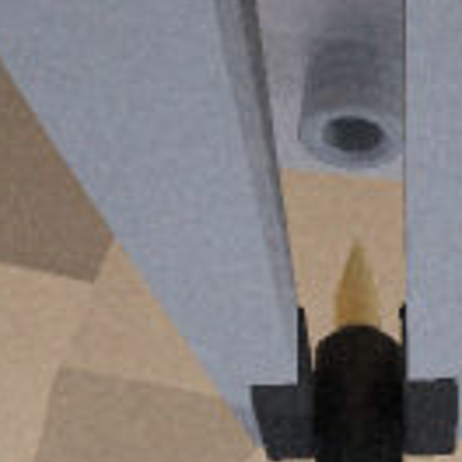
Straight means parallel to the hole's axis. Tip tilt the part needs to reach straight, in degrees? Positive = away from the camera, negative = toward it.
-3.5°
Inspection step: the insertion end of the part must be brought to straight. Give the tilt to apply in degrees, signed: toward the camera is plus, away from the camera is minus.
3.5°
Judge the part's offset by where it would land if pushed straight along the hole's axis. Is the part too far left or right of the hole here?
right
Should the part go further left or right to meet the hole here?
left
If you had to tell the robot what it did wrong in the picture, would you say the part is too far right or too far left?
I'd say it's too far right.
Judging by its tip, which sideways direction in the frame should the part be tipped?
Right
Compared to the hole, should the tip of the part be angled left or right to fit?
Right.
